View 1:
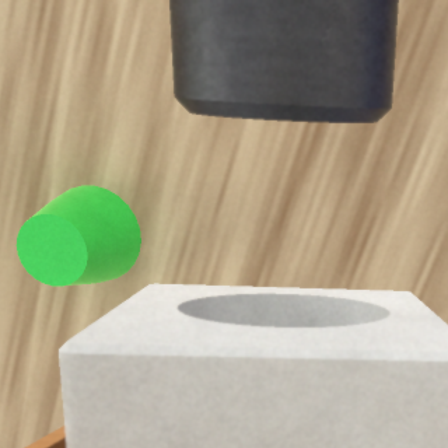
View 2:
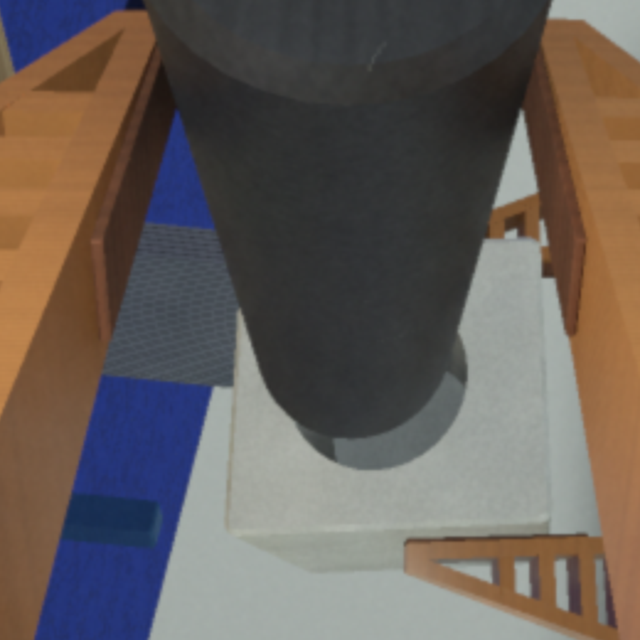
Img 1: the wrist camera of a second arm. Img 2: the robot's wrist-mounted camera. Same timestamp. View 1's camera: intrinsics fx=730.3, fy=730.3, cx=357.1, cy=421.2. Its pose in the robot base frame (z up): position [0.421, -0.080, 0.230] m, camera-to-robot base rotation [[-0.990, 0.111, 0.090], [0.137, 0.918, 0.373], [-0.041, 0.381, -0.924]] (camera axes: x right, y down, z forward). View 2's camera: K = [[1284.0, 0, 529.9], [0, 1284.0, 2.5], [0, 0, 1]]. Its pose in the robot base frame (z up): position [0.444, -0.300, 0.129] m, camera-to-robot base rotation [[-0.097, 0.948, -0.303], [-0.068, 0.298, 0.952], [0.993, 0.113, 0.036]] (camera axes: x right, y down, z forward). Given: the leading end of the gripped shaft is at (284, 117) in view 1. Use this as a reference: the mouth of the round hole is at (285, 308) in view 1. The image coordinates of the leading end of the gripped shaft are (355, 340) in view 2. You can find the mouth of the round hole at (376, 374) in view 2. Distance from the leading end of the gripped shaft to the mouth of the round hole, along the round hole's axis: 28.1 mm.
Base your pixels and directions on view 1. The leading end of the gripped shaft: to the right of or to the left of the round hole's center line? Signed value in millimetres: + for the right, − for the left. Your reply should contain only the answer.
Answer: -0.4
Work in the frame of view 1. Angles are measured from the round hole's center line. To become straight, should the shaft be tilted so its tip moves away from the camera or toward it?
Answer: It should be tilted so its tip moves toward the camera.
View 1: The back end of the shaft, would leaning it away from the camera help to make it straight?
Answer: Yes
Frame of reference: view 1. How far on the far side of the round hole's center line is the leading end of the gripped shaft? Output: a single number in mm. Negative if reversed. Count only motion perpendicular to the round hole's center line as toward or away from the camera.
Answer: +0.5
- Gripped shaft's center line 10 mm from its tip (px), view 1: (285, 40)
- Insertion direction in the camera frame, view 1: [-0.04, 0.95, 0.30]
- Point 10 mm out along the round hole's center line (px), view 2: (370, 362)
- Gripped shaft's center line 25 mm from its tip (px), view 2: (354, 300)
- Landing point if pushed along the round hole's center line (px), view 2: (373, 376)
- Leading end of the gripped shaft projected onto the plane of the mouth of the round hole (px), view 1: (282, 307)
